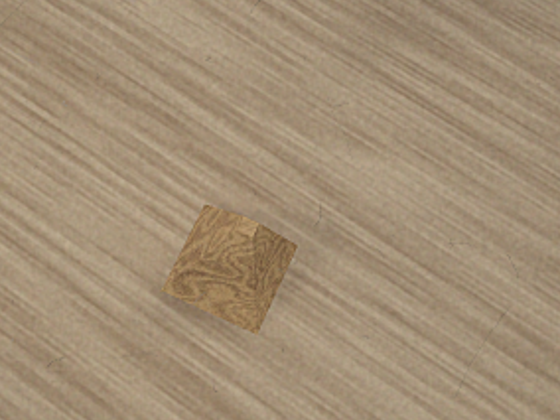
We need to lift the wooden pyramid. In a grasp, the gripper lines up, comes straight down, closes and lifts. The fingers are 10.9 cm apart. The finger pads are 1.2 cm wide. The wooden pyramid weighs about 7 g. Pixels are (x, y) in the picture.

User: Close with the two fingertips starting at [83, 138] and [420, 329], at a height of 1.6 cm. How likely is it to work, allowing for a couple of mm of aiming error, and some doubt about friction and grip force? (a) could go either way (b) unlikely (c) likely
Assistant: c
